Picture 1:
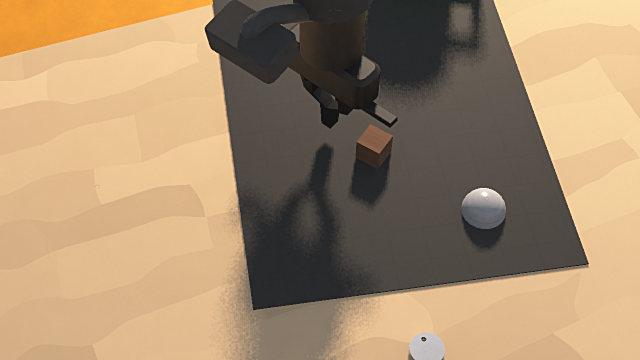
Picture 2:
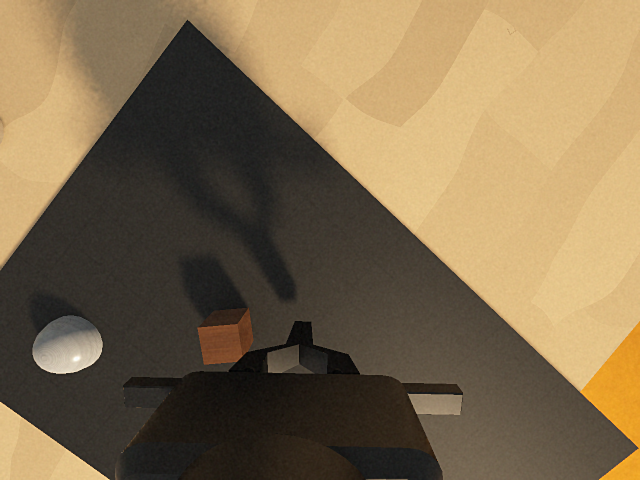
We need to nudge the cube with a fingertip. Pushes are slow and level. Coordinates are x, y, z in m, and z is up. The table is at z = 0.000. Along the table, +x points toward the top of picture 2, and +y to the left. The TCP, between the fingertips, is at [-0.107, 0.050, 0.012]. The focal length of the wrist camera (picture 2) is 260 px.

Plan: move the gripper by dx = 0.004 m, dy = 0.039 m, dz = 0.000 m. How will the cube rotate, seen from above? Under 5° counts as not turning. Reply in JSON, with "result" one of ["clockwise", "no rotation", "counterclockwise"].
{"result": "counterclockwise"}
